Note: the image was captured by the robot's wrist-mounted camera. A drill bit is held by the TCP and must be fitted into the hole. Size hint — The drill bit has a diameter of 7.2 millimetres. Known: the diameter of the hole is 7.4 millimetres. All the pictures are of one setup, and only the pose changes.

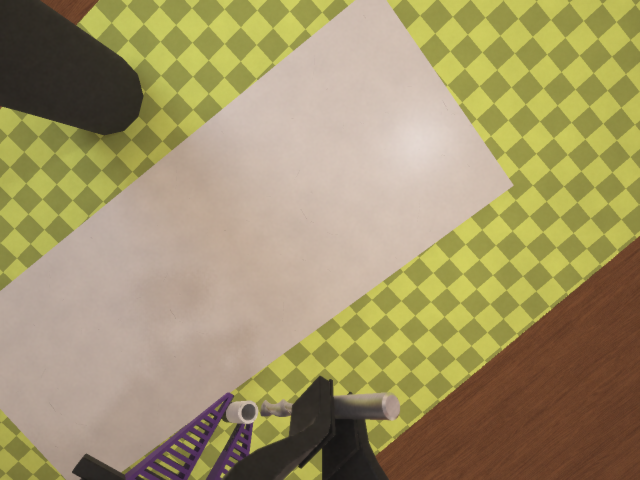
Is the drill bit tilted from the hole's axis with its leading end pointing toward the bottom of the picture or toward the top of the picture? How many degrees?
0 degrees
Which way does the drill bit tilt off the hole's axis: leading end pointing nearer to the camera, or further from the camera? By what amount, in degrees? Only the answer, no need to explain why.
Nearer, 4 degrees
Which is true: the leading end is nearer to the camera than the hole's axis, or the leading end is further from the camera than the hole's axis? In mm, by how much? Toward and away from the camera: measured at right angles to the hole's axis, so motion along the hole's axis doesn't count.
Further, 3.5 mm
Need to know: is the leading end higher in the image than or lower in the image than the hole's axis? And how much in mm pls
Higher, 1.6 mm
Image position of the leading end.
(263, 408)

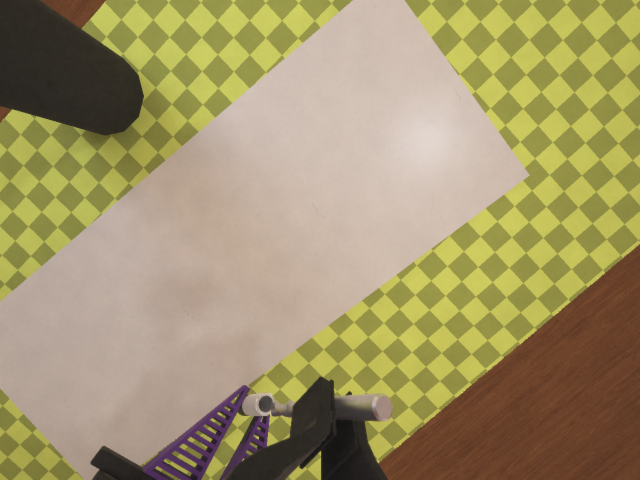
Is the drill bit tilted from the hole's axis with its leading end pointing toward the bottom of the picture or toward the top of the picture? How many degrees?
0 degrees
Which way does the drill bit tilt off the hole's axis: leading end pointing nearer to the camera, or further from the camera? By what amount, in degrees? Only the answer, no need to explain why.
Further, 1 degree
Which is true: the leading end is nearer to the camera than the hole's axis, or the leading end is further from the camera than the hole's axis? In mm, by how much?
Further, 3.8 mm
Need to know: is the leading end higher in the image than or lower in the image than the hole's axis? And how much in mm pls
Lower, 2.1 mm
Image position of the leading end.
(274, 408)

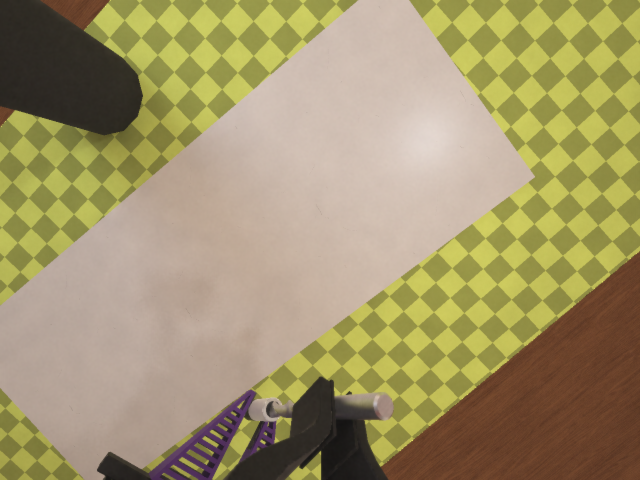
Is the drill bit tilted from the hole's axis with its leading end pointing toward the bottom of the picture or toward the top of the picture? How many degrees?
0 degrees
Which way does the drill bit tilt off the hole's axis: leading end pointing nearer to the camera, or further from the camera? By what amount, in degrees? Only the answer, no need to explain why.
0 degrees
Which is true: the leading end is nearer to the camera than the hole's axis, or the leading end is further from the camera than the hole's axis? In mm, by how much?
0.0 mm
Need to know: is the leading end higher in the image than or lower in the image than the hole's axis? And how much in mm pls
0.0 mm
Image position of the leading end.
(273, 409)

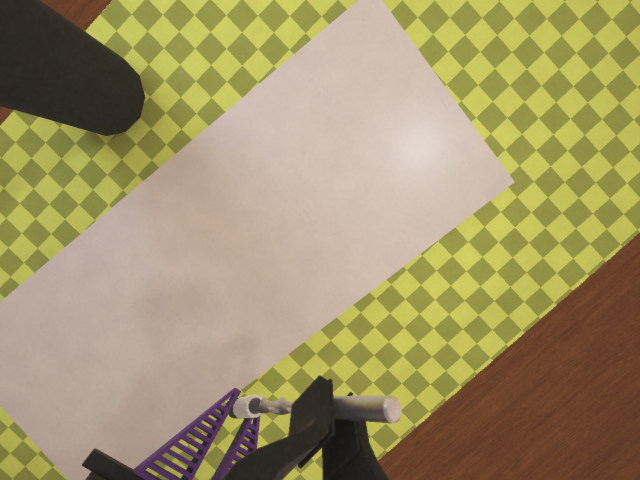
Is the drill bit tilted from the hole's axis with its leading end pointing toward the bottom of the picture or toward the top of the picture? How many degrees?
Up, 4 degrees
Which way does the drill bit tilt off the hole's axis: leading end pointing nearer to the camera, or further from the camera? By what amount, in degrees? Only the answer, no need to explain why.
Nearer, 5 degrees
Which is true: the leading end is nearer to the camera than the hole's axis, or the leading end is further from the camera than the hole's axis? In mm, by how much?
0.0 mm
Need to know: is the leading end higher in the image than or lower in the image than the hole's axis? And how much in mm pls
0.0 mm
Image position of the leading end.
(262, 404)

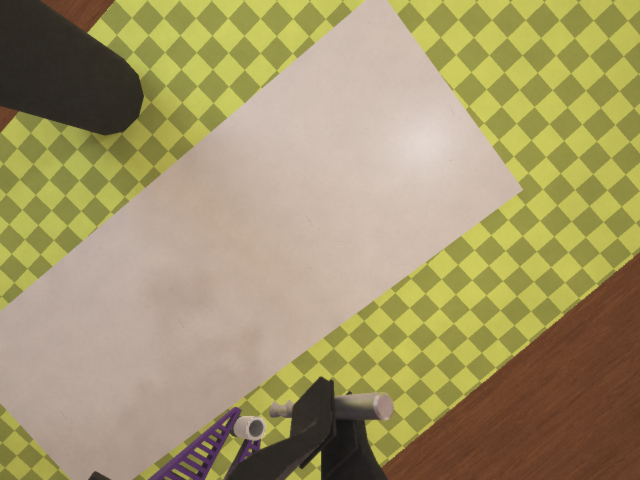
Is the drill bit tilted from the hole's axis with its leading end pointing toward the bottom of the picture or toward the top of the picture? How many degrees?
0 degrees
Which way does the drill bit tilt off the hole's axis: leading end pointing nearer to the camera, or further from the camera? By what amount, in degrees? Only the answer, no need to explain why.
0 degrees
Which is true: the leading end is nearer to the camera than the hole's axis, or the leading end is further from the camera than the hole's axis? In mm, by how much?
Further, 3.7 mm
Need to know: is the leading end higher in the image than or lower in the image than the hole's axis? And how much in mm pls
Higher, 8.4 mm
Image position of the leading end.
(273, 409)

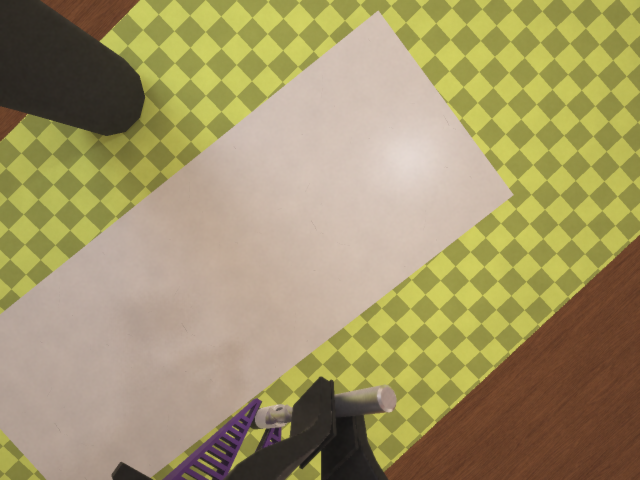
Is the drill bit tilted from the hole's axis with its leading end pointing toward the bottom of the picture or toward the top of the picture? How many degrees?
0 degrees
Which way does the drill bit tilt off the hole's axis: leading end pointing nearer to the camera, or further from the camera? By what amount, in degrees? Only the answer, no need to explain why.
0 degrees
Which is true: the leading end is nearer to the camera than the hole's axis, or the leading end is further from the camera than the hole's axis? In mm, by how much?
Nearer, 9.3 mm
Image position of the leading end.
(269, 416)

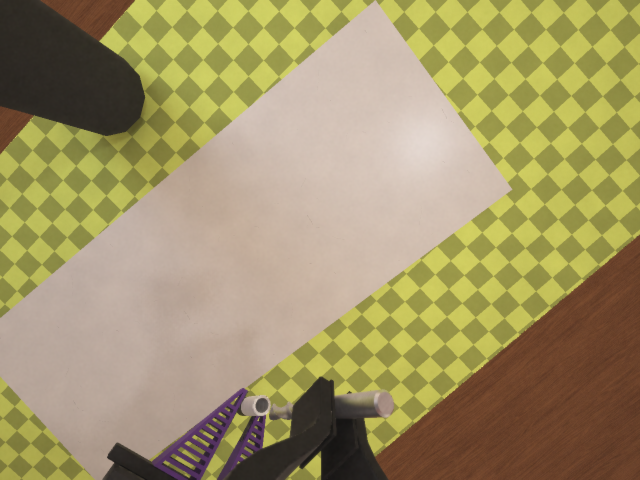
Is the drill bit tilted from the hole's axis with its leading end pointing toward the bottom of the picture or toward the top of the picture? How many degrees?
Down, 1 degree
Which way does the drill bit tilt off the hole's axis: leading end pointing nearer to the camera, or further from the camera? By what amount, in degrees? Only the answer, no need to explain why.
0 degrees
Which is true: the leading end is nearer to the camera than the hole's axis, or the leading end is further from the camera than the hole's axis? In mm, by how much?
Nearer, 2.6 mm
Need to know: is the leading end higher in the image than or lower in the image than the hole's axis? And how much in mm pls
Lower, 3.2 mm
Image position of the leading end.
(272, 411)

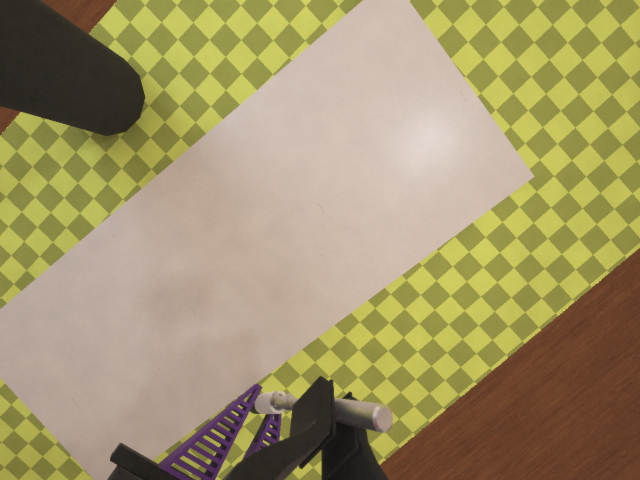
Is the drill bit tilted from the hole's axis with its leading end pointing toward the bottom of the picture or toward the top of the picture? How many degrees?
Up, 5 degrees
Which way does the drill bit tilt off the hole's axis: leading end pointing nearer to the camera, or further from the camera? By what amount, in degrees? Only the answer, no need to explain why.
Further, 1 degree
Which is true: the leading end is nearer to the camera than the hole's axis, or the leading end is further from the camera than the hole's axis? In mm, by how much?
Nearer, 3.4 mm
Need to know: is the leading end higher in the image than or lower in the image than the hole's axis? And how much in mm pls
Higher, 1.9 mm
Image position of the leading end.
(274, 398)
